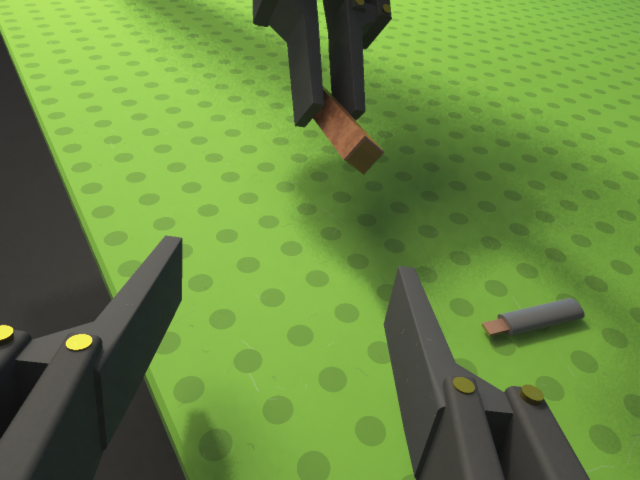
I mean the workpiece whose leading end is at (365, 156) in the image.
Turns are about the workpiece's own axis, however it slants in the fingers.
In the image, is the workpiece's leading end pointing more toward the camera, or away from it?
toward
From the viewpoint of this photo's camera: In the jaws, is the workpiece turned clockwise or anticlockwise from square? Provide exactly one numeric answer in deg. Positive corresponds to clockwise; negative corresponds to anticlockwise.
27
